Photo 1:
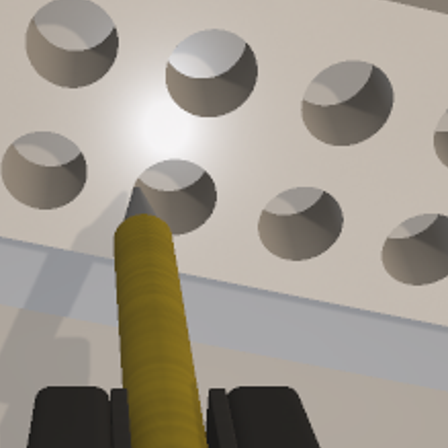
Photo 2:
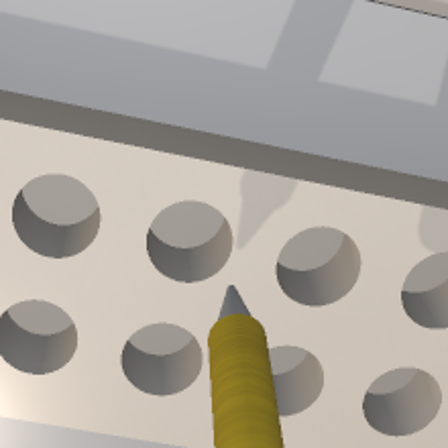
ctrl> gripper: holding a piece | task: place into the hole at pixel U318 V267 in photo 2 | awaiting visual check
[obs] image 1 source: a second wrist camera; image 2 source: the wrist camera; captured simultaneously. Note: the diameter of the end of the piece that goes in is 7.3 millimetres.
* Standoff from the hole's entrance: 8 mm
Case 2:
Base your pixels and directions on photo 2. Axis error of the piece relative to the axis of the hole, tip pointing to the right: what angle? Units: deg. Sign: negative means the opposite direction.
3
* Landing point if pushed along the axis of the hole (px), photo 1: [136, 169]
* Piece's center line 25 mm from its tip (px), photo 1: [145, 263]
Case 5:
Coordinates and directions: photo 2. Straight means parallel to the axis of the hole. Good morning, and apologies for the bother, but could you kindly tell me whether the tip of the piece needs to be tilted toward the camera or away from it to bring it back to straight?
Away
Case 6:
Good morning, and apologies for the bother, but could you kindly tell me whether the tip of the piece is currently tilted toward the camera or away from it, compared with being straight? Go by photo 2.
Toward
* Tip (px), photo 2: [231, 288]
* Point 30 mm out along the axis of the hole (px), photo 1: [32, 263]
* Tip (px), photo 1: [137, 190]
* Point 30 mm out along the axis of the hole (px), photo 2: [349, 342]
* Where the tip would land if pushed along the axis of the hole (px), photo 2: [227, 271]
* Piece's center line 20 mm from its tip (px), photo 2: [237, 346]
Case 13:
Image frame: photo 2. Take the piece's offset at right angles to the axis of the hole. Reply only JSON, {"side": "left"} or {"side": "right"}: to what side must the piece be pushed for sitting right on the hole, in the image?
{"side": "right"}
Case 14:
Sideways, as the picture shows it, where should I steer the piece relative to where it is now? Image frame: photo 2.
Further right
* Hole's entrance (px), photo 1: [44, 171]
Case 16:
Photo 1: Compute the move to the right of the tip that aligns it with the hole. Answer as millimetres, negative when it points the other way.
-16
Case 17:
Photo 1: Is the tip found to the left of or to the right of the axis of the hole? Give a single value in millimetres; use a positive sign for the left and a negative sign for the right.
-16
